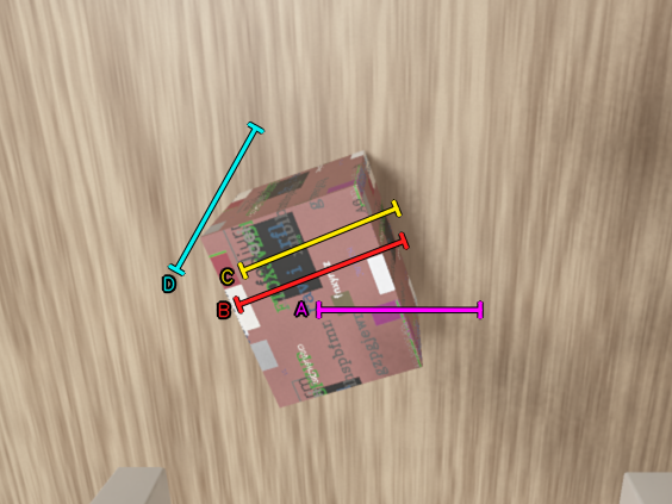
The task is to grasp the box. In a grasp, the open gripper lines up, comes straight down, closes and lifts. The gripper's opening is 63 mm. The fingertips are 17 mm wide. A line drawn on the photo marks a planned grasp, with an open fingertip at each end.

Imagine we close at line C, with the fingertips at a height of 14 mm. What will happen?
It's held firmly, and lifts cleanly.
